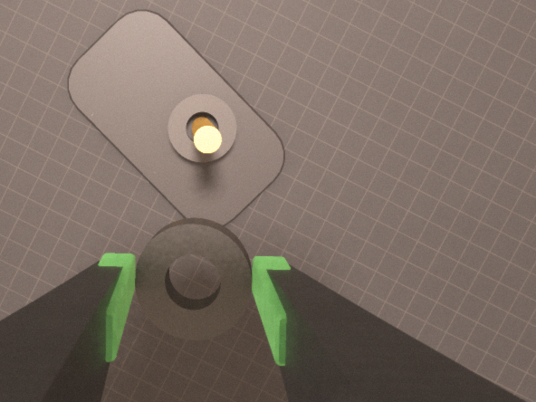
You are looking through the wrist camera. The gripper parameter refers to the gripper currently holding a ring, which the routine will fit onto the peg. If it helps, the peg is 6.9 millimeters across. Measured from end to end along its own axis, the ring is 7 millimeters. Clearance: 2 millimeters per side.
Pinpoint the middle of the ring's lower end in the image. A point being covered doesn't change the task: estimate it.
[195, 272]
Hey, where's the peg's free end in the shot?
[207, 139]
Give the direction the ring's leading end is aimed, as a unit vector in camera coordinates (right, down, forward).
[0.11, -0.05, 0.99]
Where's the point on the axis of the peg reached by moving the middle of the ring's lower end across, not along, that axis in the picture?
[213, 151]
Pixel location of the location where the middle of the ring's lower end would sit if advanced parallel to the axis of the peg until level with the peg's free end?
[193, 237]
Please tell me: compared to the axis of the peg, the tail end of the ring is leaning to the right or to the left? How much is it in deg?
6 deg left
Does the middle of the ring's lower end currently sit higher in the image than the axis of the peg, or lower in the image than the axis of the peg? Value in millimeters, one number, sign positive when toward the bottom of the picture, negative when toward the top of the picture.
25.1
